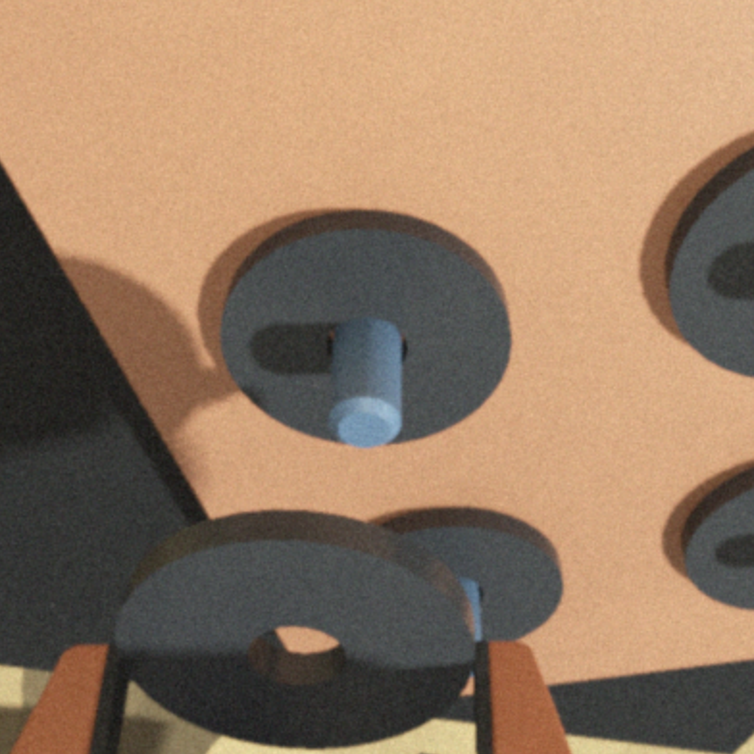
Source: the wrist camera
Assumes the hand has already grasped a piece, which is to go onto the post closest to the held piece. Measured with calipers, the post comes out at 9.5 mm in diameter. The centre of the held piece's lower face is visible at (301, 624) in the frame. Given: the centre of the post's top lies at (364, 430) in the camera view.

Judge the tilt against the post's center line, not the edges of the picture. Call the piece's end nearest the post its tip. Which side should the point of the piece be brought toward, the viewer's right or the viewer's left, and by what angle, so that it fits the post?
The viewer's left, 2°
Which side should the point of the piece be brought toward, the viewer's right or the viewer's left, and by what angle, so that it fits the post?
The viewer's left, 2°
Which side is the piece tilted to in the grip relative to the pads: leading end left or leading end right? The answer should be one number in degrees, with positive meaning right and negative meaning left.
1
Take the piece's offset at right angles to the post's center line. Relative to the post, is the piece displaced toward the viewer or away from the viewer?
Away from the viewer
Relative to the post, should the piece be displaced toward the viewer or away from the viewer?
Toward the viewer
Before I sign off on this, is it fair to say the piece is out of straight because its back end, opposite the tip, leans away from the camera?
No
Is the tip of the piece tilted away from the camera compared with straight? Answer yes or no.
yes
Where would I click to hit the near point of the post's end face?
(365, 412)
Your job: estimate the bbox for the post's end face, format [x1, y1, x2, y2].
[338, 412, 390, 448]
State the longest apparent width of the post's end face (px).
52 px
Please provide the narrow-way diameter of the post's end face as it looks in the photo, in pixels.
35 px
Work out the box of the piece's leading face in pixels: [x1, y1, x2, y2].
[125, 507, 473, 717]
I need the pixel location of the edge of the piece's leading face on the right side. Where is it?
(472, 635)
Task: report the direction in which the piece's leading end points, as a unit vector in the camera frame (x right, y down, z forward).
[0.00, -0.67, 0.74]
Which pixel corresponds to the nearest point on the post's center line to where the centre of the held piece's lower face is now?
(358, 590)
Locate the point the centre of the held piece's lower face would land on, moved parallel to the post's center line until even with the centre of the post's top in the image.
(313, 465)
